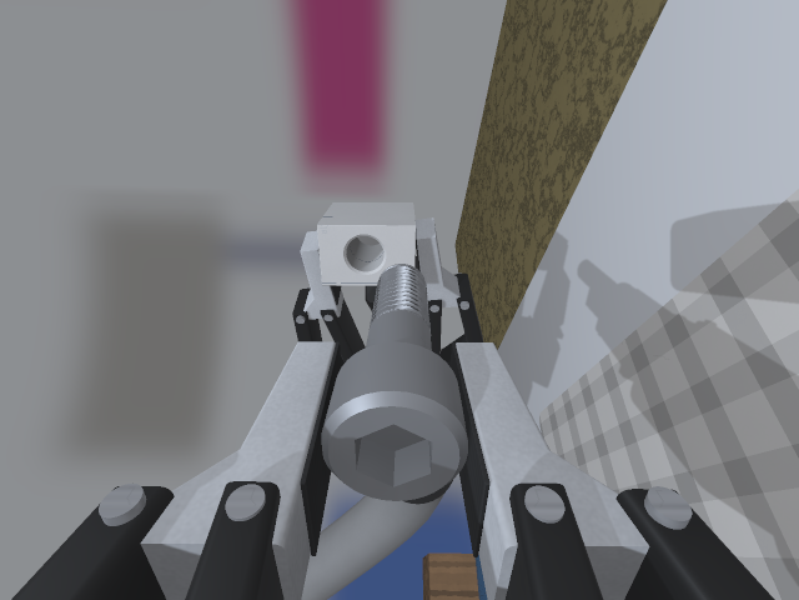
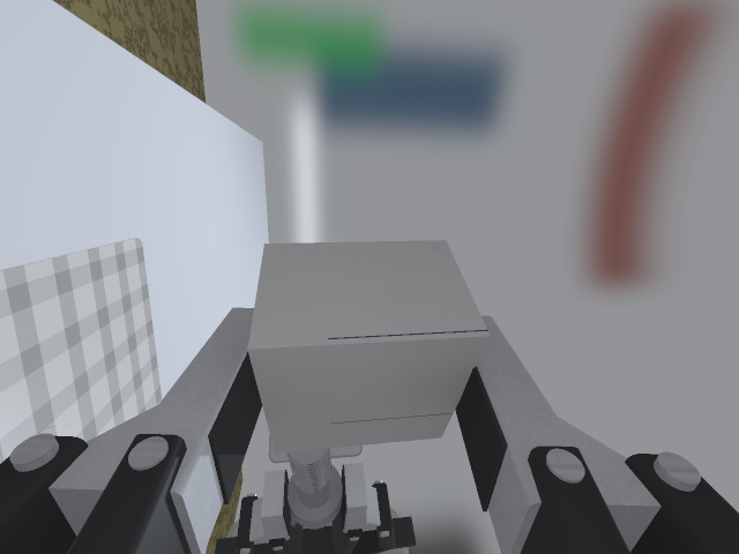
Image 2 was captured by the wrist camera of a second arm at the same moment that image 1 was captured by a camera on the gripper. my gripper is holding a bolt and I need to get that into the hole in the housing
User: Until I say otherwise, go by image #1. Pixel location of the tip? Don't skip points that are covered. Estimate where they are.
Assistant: [401, 285]
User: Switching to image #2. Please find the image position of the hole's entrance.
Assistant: [358, 390]
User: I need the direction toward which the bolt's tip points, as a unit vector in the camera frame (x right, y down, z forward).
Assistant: [0.05, -0.74, -0.67]
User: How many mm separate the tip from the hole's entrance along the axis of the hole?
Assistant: 41 mm
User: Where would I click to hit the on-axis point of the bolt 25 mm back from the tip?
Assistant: [311, 466]
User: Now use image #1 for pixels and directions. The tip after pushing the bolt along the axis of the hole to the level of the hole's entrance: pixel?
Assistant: [401, 244]
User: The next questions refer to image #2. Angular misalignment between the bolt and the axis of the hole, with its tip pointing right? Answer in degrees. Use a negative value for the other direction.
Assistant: -1.1
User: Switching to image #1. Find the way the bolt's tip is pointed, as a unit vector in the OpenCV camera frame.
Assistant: [0.04, -0.43, 0.90]
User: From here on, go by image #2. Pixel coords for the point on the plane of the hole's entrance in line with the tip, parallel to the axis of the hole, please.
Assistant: [301, 378]
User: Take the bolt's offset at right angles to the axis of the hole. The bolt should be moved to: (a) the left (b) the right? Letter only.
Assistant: b
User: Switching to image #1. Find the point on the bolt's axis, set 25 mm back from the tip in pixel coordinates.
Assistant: [399, 325]
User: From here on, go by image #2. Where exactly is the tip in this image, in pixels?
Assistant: [307, 440]
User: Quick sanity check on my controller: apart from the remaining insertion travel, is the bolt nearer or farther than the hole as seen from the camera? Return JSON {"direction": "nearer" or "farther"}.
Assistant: {"direction": "farther"}
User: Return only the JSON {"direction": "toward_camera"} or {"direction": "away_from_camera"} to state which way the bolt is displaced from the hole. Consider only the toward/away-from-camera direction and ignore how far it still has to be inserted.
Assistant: {"direction": "away_from_camera"}
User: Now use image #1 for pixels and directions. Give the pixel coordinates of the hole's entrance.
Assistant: [364, 255]
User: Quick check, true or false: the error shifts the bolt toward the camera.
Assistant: True
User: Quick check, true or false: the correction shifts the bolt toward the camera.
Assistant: False
